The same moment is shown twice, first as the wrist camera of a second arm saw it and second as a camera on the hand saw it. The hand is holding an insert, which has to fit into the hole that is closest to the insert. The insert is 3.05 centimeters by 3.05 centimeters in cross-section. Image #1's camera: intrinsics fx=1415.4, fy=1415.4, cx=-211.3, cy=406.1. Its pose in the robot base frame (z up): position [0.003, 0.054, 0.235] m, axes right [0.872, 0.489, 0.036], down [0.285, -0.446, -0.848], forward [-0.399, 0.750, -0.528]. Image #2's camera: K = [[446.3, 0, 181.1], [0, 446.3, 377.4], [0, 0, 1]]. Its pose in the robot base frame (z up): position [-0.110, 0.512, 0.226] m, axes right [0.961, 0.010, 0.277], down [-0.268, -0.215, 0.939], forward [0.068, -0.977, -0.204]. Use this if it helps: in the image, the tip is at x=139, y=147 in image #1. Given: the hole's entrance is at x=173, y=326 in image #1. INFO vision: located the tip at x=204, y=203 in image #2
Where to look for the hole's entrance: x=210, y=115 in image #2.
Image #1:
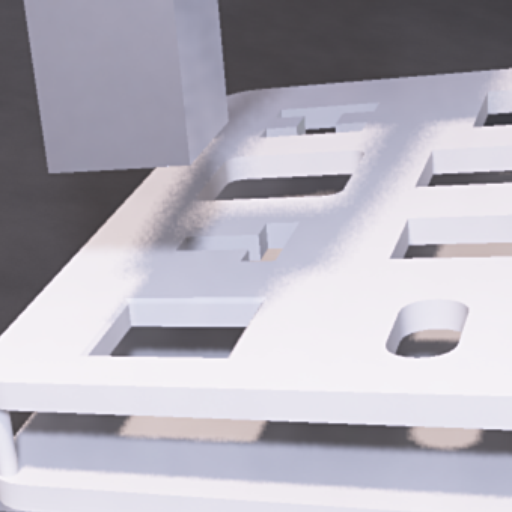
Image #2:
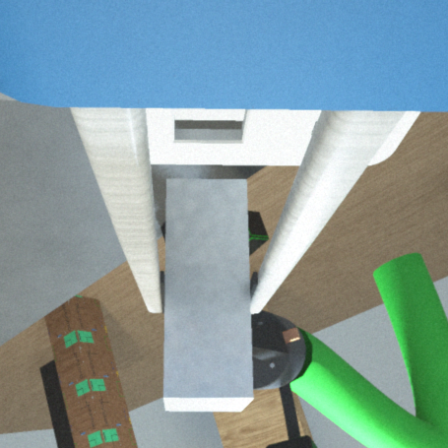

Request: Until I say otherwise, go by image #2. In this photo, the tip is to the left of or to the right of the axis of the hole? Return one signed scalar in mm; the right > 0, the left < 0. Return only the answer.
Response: -3

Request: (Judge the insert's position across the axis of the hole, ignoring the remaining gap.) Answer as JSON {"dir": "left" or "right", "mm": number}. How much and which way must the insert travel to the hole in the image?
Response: {"dir": "right", "mm": 3}

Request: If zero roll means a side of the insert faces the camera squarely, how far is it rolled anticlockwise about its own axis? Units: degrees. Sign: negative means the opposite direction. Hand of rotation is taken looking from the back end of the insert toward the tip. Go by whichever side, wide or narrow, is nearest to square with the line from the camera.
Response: -4

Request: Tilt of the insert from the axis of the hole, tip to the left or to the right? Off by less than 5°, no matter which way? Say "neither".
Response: neither

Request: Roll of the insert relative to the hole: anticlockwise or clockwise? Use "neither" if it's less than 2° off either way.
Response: neither
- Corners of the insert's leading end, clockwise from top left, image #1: x=48, y=173, x=95, y=130, x=228, y=121, x=190, y=165
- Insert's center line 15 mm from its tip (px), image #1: x=131, y=79
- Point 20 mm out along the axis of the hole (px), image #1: x=164, y=243
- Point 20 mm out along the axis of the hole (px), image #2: x=211, y=155
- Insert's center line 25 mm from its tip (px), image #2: x=204, y=258
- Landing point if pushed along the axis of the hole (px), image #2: x=203, y=115
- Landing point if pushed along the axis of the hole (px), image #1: x=160, y=326

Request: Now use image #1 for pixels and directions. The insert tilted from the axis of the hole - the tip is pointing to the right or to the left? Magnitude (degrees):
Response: 0°
